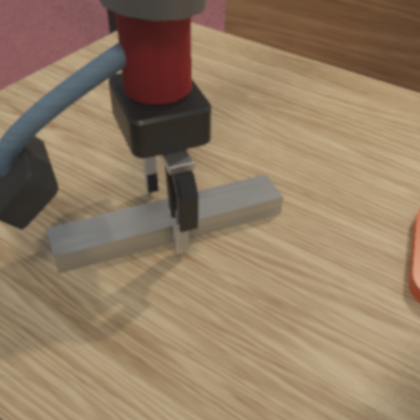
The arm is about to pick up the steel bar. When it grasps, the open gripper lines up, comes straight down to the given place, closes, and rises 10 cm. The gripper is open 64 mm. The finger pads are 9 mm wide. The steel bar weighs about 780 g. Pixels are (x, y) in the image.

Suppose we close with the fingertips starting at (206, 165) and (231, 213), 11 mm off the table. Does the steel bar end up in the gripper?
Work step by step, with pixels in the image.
Way in: a finger hits the steel bar at (237, 207).
Answer: No
